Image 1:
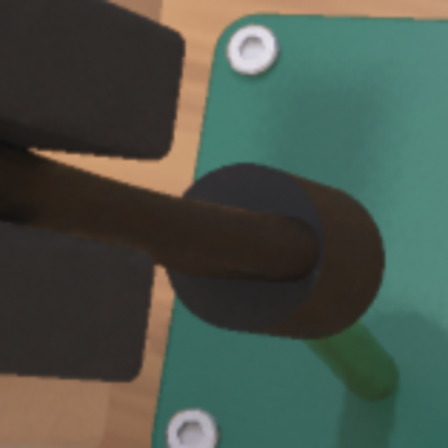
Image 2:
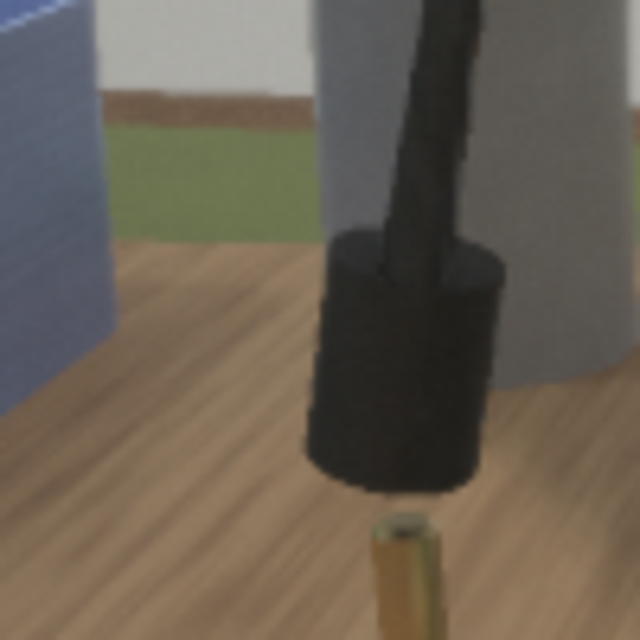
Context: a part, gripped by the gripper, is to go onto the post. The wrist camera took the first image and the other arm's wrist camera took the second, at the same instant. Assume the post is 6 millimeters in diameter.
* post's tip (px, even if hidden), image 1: [287, 281]
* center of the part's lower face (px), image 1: [308, 262]
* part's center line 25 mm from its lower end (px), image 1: [215, 240]
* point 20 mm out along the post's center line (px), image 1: [236, 224]
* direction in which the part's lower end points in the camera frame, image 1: [0.50, 0.07, 0.86]
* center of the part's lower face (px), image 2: [390, 460]
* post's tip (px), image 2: [403, 520]
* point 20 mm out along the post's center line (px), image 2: [385, 289]
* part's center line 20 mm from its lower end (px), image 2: [419, 237]
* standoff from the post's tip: 4 mm
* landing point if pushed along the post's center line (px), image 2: [395, 509]
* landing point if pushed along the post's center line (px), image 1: [318, 273]
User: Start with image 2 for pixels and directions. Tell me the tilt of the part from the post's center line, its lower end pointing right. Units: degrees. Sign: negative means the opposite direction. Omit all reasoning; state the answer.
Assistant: -10.9
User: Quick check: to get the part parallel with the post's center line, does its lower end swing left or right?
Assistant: right
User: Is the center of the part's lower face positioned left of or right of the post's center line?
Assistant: left
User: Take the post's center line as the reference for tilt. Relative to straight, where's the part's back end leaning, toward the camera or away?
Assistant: It's leaning toward the camera.
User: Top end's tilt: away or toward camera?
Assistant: toward
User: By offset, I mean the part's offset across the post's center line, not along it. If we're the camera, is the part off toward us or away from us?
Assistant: away from us
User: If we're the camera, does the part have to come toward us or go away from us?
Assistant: toward us
